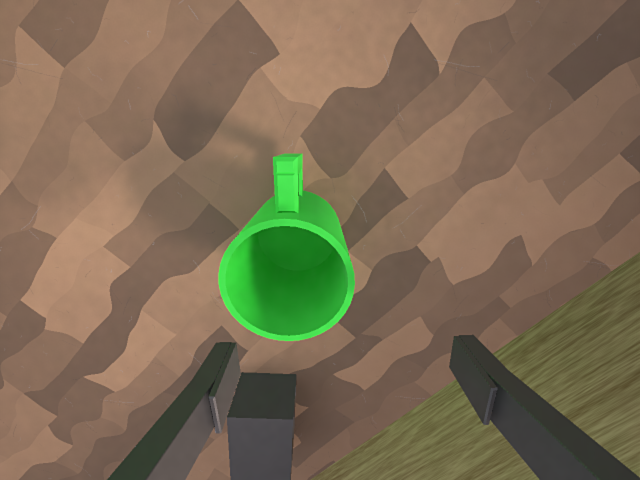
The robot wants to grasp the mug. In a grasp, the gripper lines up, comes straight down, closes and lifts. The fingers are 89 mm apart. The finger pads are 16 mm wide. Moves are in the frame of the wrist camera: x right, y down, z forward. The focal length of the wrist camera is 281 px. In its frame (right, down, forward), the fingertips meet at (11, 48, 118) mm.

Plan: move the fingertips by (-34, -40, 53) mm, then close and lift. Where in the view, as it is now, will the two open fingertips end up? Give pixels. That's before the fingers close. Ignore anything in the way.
(208, 254) and (355, 250)

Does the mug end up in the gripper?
Yes.

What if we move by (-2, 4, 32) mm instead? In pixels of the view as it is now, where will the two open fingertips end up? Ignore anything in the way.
(252, 339) and (419, 334)

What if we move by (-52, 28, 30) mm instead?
(155, 386) and (325, 381)

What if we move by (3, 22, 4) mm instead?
(248, 405) and (453, 398)

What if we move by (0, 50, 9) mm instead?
(244, 460) and (441, 453)

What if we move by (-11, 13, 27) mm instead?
(233, 360) and (405, 355)

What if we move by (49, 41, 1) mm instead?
(356, 453) and (565, 446)

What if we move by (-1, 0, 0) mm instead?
(236, 357) and (448, 351)

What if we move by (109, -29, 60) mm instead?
(439, 272) and (579, 268)
